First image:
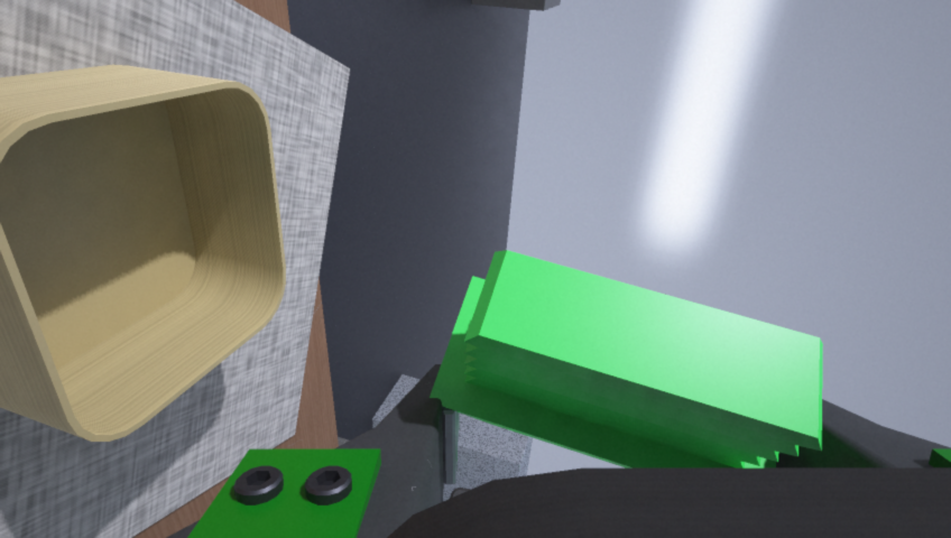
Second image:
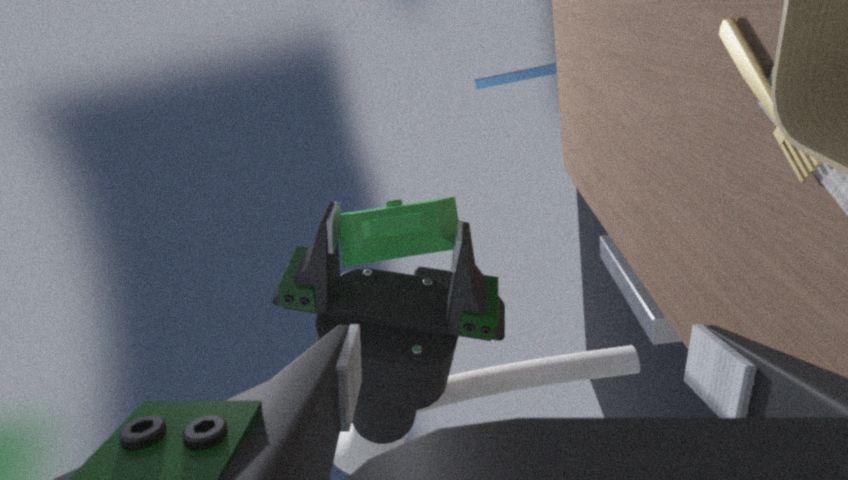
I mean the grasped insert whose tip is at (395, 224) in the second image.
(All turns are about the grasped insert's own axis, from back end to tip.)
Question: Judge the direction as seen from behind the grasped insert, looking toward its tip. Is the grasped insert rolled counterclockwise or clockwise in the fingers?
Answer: clockwise

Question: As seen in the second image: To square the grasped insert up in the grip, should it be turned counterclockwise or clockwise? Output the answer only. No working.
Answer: clockwise

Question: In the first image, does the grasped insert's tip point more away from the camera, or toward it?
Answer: away
